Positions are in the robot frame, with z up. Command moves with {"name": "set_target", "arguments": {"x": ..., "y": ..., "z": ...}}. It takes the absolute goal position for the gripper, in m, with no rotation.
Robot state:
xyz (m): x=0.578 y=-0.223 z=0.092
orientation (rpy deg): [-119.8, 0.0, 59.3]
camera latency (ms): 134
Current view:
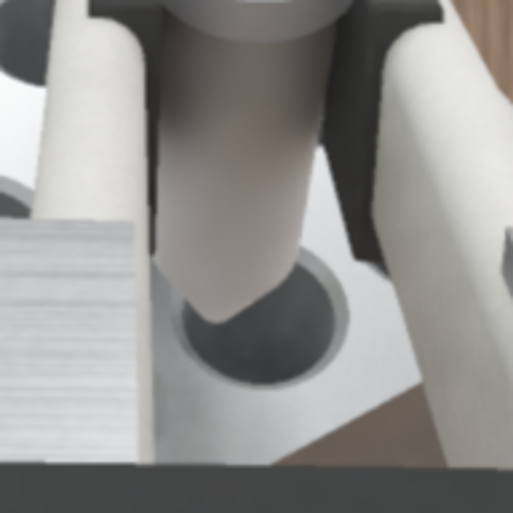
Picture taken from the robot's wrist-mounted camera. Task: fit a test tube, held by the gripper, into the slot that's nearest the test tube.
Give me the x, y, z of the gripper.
x=0.578 y=-0.223 z=0.092
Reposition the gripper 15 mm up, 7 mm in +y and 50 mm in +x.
{"name": "set_target", "arguments": {"x": 0.628, "y": -0.216, "z": 0.107}}
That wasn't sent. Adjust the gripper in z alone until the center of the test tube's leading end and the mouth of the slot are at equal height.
{"name": "set_target", "arguments": {"x": 0.578, "y": -0.223, "z": 0.082}}
